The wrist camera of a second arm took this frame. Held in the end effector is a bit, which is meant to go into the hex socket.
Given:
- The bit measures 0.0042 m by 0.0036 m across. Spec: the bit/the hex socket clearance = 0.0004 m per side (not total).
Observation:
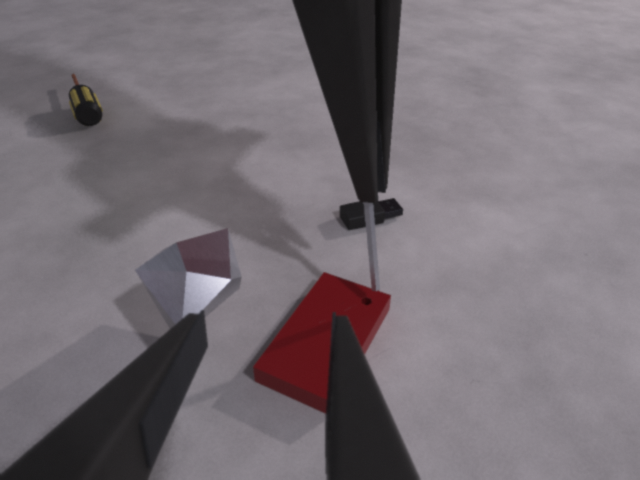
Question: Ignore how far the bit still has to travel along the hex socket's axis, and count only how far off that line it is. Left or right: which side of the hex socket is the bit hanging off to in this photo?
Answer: right
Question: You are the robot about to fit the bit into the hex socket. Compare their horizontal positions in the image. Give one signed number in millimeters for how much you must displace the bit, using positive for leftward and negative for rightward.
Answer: +3.5 mm
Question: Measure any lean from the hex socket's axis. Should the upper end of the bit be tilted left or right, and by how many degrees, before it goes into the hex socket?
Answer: Right, 9 degrees
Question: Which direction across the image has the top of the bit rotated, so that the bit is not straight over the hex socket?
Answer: Left
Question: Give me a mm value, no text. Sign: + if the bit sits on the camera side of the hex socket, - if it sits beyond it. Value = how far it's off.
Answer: 1.1
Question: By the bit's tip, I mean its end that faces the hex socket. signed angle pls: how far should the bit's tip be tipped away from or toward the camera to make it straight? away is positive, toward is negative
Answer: +18°
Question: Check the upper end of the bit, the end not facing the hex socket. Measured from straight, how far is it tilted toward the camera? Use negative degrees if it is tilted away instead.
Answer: -18°
